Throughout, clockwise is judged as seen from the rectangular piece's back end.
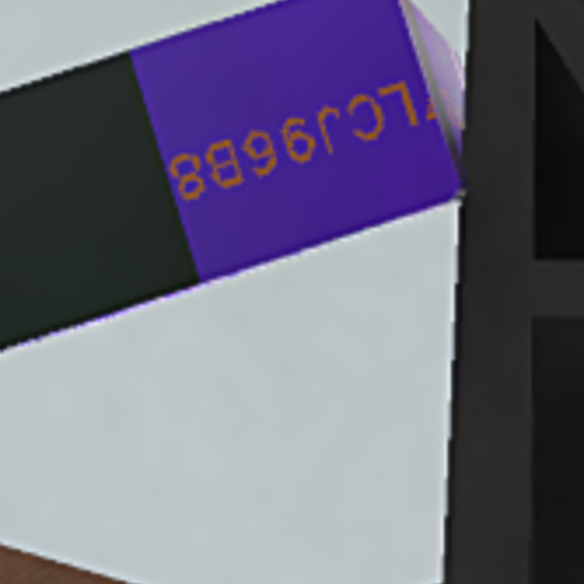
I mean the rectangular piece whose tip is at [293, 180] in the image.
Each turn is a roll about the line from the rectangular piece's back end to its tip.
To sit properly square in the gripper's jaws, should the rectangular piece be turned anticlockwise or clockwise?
clockwise
